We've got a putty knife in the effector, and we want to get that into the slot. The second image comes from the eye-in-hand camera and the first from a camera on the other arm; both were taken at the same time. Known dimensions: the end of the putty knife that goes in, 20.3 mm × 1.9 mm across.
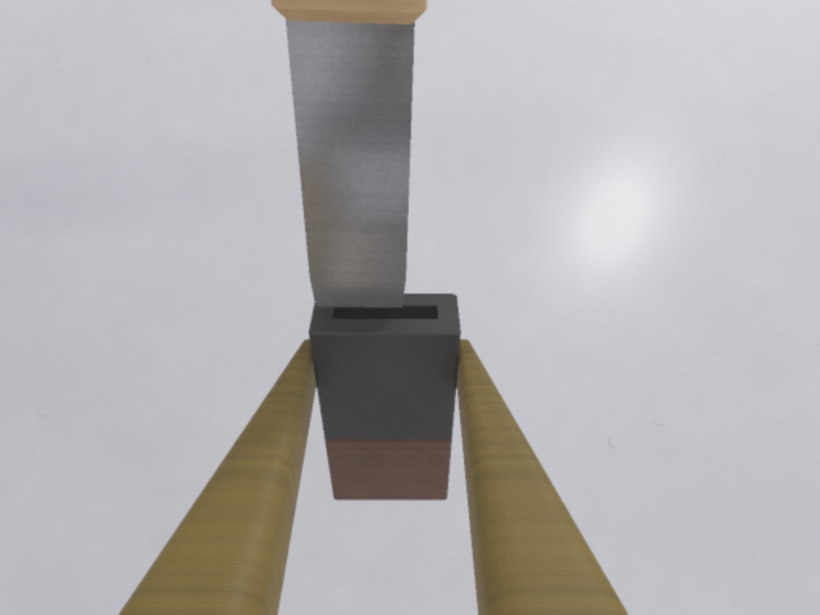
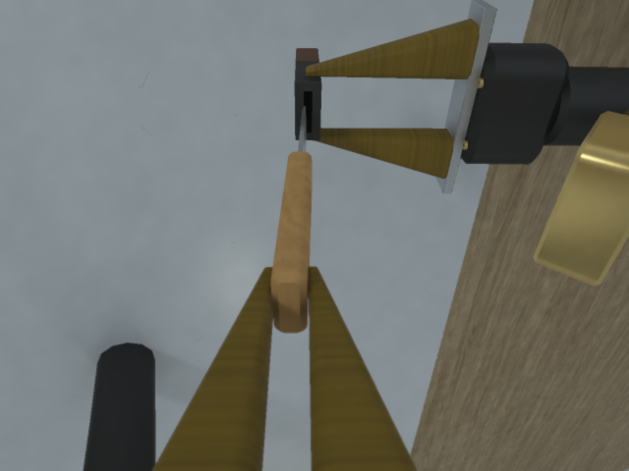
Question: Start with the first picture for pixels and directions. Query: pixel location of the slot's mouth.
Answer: (385, 312)
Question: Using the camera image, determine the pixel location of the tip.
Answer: (359, 305)
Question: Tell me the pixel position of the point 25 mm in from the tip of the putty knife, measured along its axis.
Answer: (356, 204)
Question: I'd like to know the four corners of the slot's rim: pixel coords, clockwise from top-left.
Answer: (334, 305), (437, 305), (438, 319), (331, 319)
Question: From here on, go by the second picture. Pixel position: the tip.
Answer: (304, 123)
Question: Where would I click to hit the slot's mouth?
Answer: (307, 112)
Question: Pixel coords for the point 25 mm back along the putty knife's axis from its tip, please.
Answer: (303, 143)
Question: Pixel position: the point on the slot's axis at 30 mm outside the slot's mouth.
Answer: (308, 137)
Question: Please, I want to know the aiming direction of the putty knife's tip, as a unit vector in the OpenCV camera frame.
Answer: [0.02, -0.58, 0.81]
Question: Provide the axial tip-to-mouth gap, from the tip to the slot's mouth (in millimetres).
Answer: 0.4
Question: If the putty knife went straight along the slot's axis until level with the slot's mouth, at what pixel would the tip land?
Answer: (304, 123)
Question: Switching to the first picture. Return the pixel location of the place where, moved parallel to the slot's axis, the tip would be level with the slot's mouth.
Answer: (359, 307)
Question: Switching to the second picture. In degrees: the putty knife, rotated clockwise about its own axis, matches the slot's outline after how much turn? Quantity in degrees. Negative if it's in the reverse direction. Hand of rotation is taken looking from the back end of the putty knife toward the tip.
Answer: 1
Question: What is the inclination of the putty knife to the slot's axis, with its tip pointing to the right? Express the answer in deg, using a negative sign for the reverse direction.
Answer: 2
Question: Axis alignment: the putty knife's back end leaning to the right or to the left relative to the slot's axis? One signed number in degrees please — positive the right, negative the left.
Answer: -2
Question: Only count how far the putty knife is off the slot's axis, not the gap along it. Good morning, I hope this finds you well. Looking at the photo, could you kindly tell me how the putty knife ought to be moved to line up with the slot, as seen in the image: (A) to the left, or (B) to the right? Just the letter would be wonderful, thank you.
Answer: B
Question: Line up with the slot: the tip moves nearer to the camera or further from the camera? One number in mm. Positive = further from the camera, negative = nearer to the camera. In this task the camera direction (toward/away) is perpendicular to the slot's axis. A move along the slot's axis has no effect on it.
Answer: -5.8
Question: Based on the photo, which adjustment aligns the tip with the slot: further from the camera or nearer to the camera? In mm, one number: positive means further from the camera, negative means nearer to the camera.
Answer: -5.8
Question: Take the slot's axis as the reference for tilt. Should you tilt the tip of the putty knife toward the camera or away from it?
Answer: toward
